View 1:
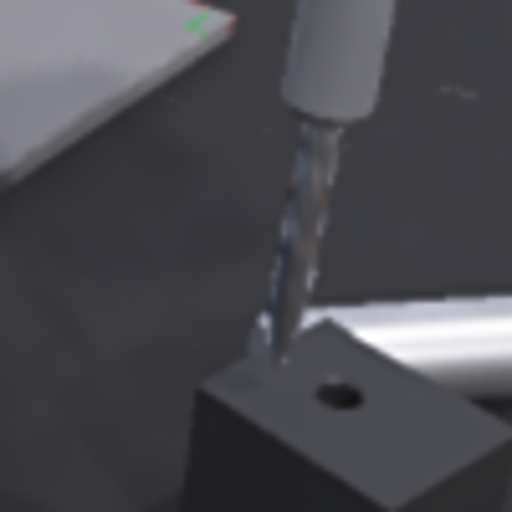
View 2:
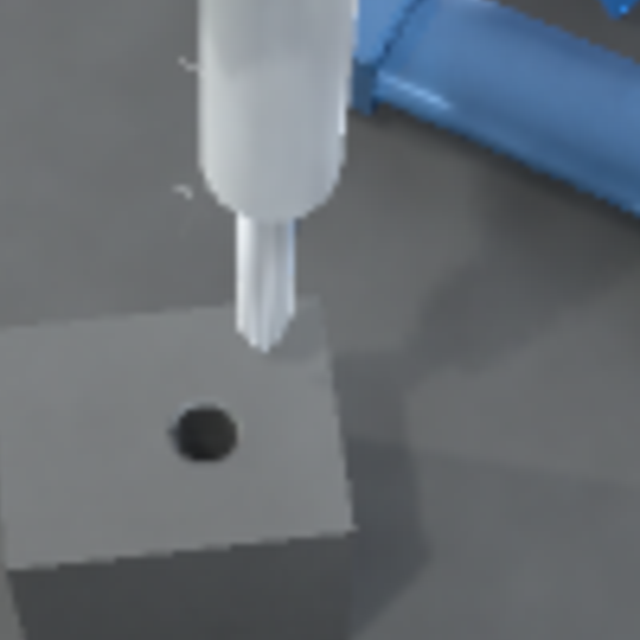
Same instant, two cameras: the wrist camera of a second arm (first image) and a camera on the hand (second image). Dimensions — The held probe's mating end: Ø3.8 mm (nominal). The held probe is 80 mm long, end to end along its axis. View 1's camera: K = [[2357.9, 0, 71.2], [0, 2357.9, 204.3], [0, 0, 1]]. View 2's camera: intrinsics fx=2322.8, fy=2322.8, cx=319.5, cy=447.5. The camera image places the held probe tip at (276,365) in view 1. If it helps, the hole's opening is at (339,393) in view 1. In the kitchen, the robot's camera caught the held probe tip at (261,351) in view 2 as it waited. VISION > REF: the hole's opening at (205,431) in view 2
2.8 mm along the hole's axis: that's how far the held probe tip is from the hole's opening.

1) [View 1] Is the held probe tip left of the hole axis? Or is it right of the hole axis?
left
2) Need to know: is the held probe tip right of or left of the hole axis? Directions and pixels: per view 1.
left
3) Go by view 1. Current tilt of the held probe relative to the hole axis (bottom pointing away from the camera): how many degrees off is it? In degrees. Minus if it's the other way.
-5
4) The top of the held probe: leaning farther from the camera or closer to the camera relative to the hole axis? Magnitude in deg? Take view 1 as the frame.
farther, 5°
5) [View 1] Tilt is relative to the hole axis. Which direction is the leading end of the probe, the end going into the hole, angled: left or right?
left
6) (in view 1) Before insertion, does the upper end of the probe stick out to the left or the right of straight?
right
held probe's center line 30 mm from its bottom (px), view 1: (328,97)
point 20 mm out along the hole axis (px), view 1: (368,226)
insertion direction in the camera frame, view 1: [-0.08, 0.85, 0.52]
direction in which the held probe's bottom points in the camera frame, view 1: [-0.13, 0.88, 0.45]
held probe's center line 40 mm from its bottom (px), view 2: (275,76)
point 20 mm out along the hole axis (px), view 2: (195,297)
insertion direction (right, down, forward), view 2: [-0.01, 0.45, 0.90]
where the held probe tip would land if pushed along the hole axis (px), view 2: (262,368)
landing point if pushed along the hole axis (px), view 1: (273,387)
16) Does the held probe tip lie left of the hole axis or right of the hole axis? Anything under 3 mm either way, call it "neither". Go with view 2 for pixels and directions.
right
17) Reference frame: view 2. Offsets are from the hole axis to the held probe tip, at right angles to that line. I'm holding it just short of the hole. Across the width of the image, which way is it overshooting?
To the right.
